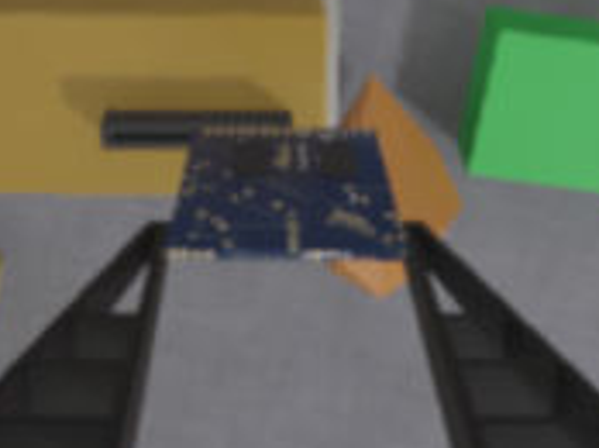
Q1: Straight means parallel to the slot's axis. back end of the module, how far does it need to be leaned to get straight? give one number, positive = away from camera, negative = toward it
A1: +8°
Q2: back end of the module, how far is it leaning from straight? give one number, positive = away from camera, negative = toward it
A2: -8°
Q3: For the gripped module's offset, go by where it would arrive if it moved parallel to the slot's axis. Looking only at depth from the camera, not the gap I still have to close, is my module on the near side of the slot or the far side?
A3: It's on the near side.
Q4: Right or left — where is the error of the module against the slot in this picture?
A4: Right
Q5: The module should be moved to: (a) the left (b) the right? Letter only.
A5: a
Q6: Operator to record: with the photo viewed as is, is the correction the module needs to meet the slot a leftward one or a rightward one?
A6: Leftward
